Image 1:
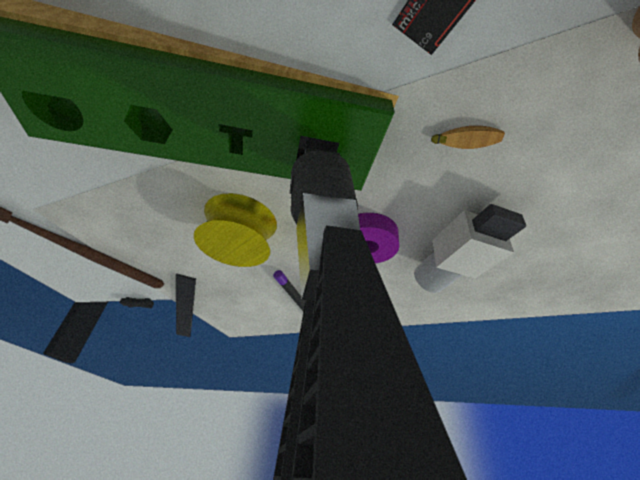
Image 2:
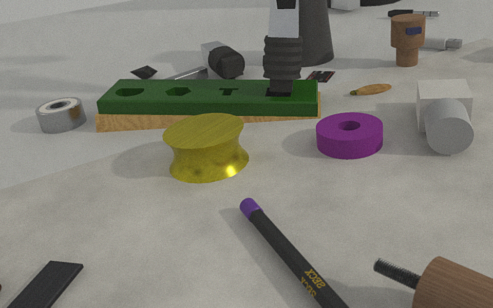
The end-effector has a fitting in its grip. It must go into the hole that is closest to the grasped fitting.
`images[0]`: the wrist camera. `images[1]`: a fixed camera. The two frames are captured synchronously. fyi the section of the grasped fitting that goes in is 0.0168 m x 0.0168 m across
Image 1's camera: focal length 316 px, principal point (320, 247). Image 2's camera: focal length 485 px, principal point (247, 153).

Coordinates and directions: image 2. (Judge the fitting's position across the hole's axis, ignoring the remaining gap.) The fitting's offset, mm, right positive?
2.1 mm

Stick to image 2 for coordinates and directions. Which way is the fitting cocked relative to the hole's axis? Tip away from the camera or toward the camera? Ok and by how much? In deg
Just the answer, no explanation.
9.4° toward

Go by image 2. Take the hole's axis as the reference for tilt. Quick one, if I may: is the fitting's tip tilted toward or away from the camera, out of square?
Toward

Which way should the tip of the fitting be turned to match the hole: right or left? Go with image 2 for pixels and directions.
Right

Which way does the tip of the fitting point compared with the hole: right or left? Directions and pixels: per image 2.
Left

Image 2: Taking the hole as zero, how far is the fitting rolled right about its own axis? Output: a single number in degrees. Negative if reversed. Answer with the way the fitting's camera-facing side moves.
0.0

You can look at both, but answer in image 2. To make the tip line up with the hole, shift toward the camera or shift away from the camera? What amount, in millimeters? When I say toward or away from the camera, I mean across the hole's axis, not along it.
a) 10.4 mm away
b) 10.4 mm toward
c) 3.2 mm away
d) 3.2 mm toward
c

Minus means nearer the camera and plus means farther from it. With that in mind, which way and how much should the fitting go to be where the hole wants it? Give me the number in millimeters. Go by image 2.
+3.2 mm
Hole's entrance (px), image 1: (316, 155)
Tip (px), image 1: (319, 164)
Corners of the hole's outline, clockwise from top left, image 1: (300, 135), (339, 142), (330, 172), (294, 166)
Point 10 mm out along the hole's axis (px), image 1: (315, 168)
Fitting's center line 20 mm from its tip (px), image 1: (322, 187)
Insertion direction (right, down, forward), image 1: [0.01, -0.81, 0.58]
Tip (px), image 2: (281, 89)
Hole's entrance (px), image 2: (278, 92)
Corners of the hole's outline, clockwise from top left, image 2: (267, 87), (291, 87), (290, 96), (265, 96)
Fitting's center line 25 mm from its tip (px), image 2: (282, 56)
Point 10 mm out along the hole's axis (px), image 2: (278, 79)
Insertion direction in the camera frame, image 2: [0.04, 0.88, 0.47]
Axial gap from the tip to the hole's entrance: 2.9 mm
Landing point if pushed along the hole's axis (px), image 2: (281, 93)
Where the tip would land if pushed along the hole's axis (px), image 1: (319, 160)
